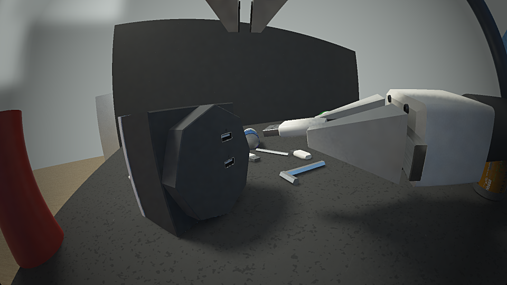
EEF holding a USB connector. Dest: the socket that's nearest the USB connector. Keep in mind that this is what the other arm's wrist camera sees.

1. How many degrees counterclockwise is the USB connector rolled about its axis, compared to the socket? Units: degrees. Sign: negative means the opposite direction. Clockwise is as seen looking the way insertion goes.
+8
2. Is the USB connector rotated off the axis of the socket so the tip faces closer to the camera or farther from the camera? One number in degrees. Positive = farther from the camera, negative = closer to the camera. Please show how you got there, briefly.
If it were straight, the USB connector would be seen about 66° from end-on
It's seen about 63° from end-on
Its tail end leans 66 - 63 = 3° closer to the camera, so its tip points farther from the camera
So: +3
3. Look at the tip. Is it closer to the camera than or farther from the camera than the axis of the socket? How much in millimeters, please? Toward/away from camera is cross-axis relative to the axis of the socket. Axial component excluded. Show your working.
Tip at (266, 131), socket at (226, 136)
Gap along the axis ≈ 32.0 mm
Pushed straight in, it lands at (228, 130)
Its miss has a component of 1.8 px farther from the camera
Scale that way ≈ 0.77 px/mm
Offset = 1.8 / 0.77 = 2.3 mm
So: farther, 2.3 mm
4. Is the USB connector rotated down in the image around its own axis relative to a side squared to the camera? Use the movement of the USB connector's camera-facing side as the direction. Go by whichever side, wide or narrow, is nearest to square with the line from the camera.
yes
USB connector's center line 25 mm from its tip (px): (302, 127)
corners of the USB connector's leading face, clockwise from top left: (262, 130), (269, 125), (271, 131), (263, 137)
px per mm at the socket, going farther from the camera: 0.8
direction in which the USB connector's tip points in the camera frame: [-0.85, 0.07, 0.53]
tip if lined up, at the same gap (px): (265, 137)
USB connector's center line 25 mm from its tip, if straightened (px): (302, 131)
